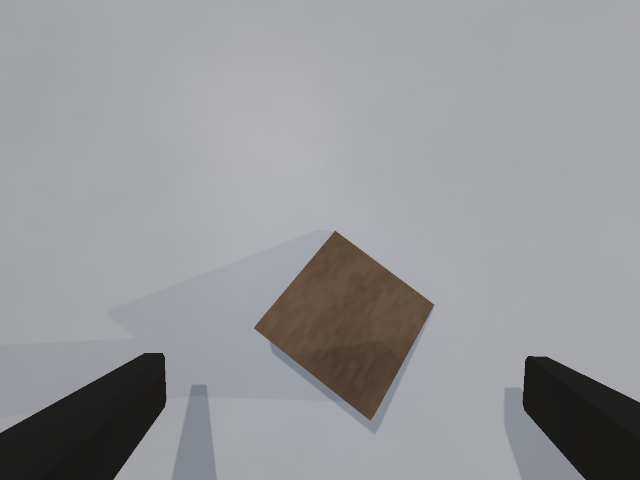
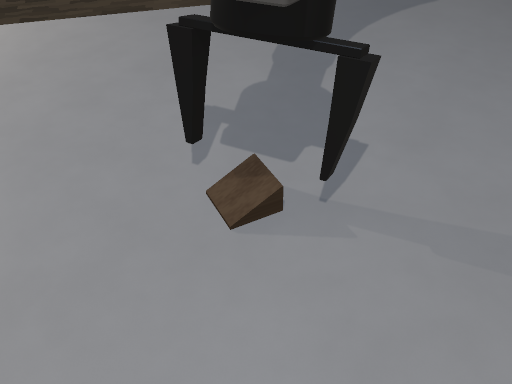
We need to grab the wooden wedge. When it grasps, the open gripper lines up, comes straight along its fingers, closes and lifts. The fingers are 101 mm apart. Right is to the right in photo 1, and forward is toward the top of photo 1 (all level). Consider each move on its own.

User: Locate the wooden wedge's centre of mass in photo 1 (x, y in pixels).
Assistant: [340, 328]

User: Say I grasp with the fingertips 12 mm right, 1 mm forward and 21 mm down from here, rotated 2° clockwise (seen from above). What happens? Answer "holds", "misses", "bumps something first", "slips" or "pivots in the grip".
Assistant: slips

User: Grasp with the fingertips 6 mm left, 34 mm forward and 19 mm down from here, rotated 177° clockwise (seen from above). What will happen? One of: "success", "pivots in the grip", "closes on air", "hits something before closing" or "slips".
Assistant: slips
